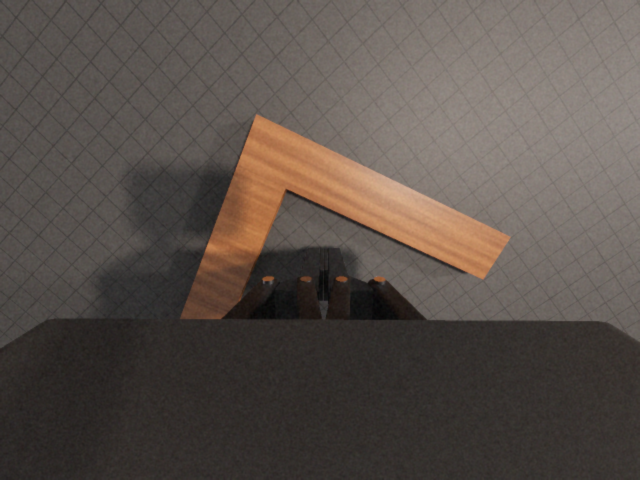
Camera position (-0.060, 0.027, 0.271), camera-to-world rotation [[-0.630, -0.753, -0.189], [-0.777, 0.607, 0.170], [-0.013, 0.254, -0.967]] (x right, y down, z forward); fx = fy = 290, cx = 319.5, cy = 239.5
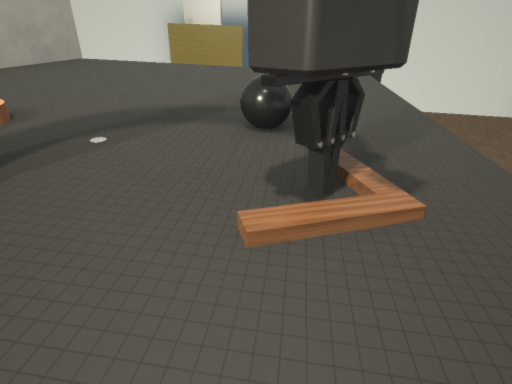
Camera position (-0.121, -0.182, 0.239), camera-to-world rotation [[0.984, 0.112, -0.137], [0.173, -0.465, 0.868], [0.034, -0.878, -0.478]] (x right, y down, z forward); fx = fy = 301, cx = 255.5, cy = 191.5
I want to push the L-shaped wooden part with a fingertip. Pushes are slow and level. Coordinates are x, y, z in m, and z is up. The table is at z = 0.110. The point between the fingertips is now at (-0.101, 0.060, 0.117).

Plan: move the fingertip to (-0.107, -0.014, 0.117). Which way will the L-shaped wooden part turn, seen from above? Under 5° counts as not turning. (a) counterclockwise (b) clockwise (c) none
a

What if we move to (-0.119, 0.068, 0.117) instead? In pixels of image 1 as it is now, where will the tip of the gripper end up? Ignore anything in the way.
(333, 292)

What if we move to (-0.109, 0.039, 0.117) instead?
(363, 250)

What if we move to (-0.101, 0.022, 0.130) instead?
(384, 224)
